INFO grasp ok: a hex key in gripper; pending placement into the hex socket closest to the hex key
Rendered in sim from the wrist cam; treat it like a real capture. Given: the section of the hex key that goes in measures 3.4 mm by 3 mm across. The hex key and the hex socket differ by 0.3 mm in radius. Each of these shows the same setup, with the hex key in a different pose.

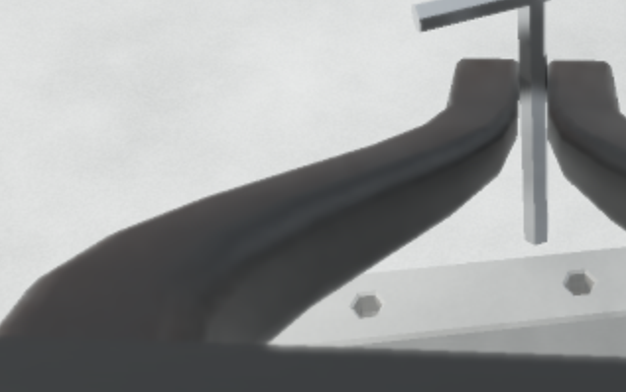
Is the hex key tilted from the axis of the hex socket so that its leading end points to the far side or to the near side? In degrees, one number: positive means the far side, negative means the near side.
-5
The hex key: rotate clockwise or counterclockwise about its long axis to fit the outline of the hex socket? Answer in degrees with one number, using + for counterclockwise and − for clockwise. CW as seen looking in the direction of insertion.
-14
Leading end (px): (536, 237)
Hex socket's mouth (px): (579, 282)

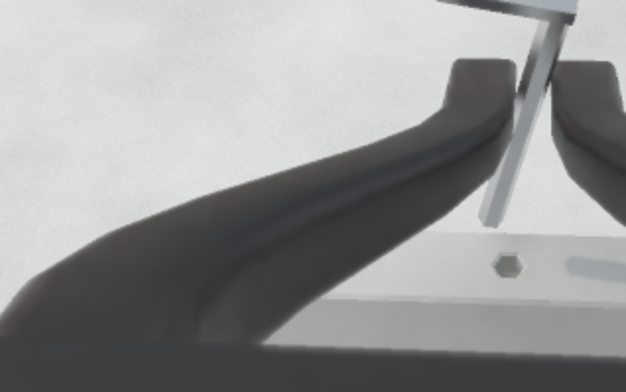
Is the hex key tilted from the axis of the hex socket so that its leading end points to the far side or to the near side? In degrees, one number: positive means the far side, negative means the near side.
0
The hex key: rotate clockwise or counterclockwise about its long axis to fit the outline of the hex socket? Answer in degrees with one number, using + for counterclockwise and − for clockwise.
0
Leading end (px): (490, 219)
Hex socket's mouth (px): (509, 265)

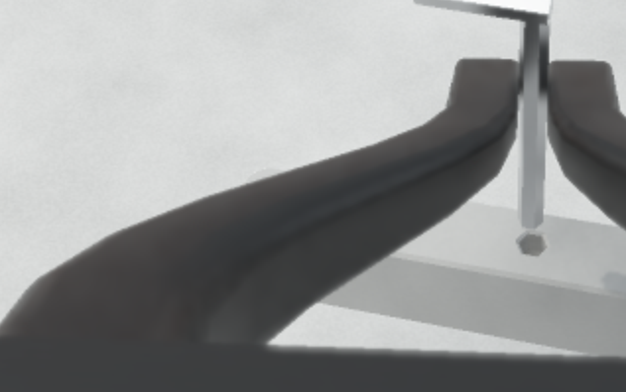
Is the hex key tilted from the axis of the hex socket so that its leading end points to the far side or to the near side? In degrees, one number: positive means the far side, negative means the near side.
0
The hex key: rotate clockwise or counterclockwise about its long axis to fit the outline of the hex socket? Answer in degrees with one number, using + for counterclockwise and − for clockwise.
2
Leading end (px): (530, 220)
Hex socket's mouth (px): (532, 243)

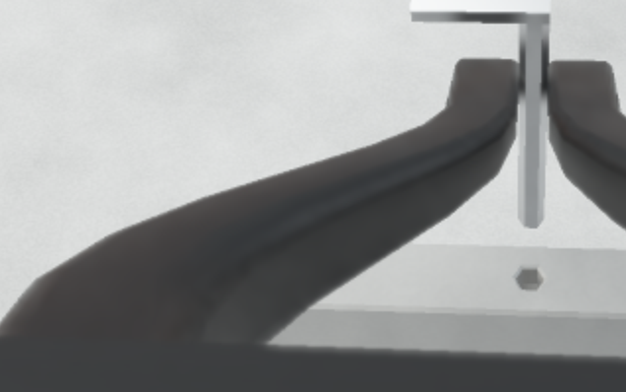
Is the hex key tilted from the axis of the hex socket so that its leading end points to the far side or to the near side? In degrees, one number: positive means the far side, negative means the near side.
0
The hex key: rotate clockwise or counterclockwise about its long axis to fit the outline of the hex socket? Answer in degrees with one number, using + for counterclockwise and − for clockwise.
0
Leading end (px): (531, 219)
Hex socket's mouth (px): (530, 277)

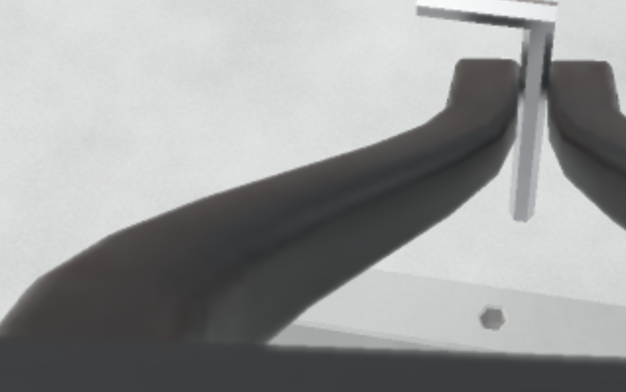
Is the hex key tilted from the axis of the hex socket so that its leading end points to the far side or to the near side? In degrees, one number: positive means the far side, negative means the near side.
2
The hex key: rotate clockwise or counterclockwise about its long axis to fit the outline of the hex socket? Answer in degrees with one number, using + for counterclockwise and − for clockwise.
-2
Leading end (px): (521, 213)
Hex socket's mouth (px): (493, 317)

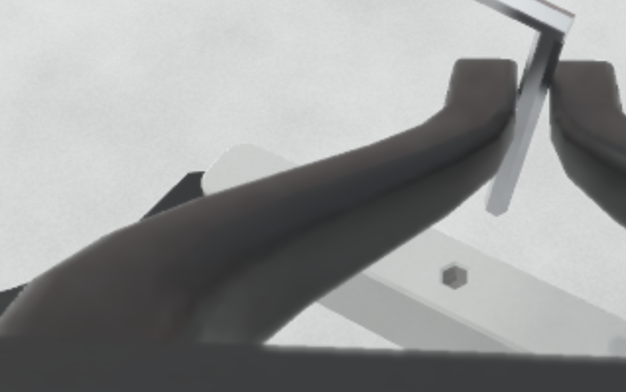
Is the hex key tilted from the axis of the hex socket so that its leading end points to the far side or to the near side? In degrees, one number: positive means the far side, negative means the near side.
6
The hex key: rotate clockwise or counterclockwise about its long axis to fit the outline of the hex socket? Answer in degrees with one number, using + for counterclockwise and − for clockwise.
-4
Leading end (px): (495, 206)
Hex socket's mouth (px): (455, 275)

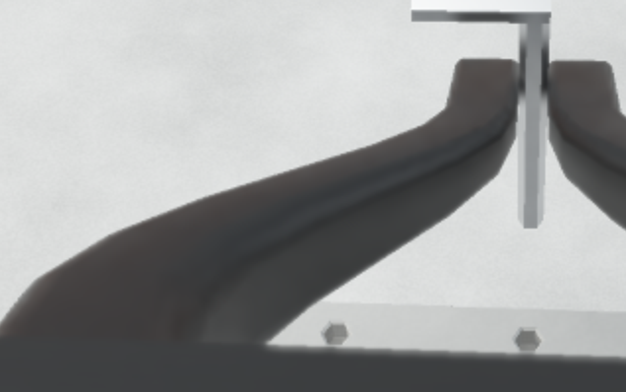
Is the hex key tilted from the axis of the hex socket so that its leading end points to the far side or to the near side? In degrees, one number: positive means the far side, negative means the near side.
0
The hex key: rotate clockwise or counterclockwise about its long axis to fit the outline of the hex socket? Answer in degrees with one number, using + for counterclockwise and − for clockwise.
0
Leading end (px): (530, 220)
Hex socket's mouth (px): (528, 339)

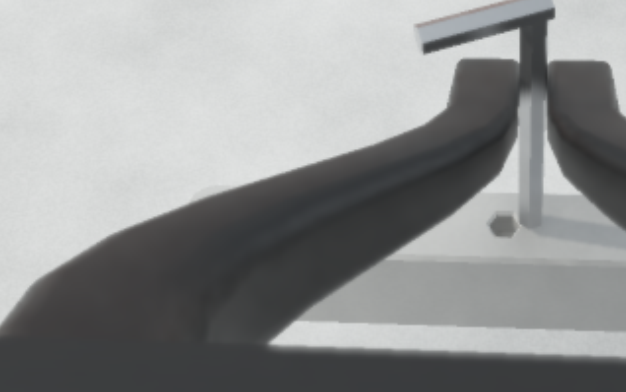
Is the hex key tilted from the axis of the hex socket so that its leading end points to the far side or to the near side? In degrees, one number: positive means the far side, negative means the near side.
0
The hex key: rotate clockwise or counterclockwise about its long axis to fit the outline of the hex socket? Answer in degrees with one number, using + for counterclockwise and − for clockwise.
-23
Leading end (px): (530, 220)
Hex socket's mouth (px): (504, 224)
